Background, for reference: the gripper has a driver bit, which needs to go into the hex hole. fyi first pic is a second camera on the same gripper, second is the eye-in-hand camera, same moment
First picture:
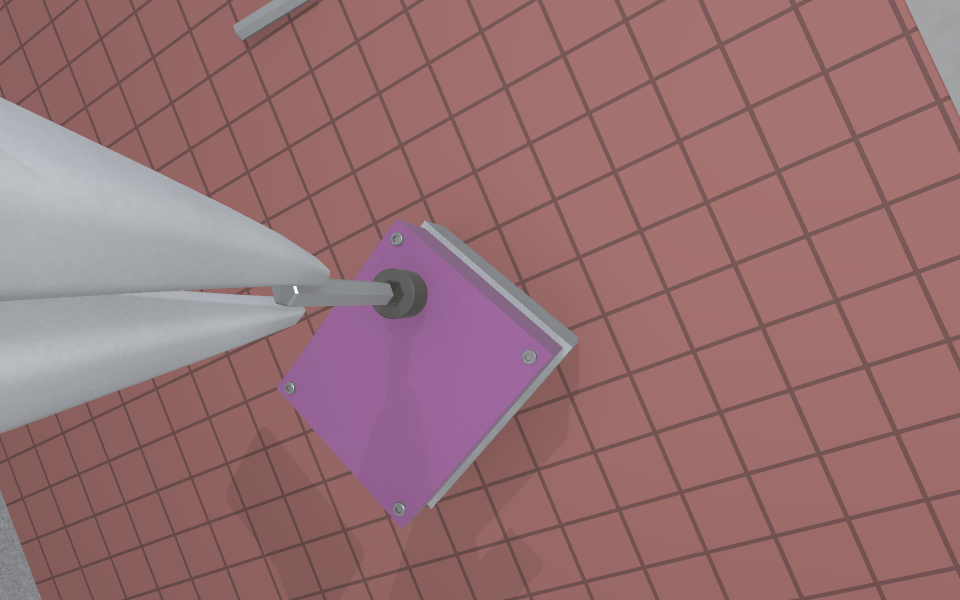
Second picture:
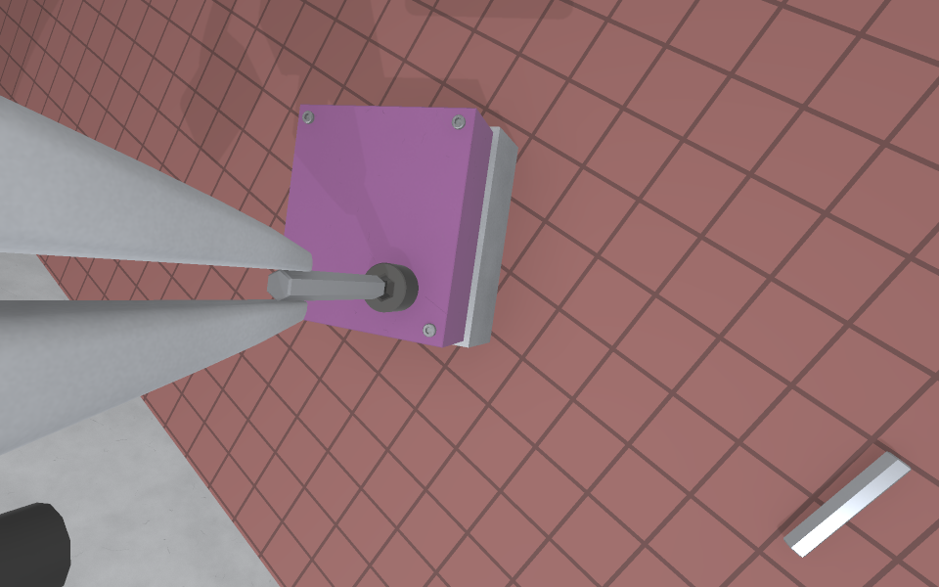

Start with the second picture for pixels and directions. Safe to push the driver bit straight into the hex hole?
Yes. It's lined up and straight, so push it straight in.
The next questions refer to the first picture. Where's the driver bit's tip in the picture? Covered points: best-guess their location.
[383, 293]
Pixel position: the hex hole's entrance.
[391, 293]
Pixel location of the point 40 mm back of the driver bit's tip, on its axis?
[299, 291]
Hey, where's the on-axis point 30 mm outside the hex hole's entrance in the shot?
[336, 292]
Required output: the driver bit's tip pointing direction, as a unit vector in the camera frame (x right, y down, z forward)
[0.31, 0.00, 0.95]
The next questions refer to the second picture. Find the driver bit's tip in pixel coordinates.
[375, 287]
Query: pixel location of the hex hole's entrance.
[383, 287]
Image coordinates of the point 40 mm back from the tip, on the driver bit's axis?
[293, 285]
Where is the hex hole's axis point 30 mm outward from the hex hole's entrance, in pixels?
[331, 285]
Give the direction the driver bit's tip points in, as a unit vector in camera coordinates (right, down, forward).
[0.31, 0.00, 0.95]
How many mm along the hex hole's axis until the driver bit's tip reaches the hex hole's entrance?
4.9 mm
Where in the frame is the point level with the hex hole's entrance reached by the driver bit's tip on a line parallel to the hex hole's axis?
[383, 287]
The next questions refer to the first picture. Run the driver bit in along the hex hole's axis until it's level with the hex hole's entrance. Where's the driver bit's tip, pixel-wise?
[391, 293]
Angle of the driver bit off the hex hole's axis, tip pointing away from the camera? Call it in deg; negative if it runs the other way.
1
